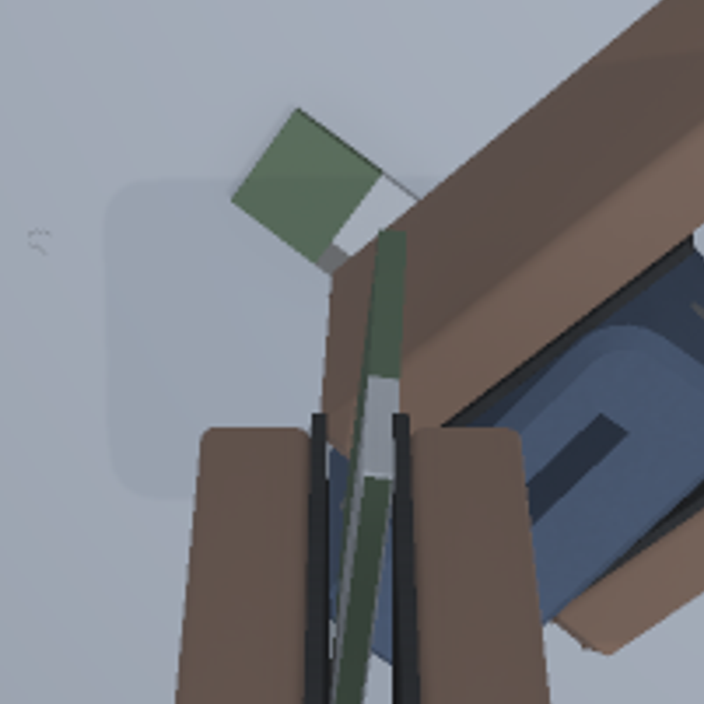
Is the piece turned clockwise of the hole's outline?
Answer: No.
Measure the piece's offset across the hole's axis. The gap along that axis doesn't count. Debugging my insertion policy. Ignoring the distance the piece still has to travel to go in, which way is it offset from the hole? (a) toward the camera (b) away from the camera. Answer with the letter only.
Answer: a
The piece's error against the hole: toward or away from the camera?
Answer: Toward
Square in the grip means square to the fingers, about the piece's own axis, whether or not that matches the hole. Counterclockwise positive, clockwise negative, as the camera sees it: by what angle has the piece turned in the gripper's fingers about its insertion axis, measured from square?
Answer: -7°
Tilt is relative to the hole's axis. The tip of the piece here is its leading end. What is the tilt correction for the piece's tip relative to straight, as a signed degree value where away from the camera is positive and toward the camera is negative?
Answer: -2°
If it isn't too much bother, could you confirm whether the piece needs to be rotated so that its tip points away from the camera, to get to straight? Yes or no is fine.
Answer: No
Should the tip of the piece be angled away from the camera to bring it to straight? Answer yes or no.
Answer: no
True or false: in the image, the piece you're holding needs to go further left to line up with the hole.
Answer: False
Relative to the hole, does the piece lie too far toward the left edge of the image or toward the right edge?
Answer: It lies too far toward the left edge.
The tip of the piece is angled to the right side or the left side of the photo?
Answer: It is angled to the right side.
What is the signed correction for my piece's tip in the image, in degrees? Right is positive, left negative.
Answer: -2°
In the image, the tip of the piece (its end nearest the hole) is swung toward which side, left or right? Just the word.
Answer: right
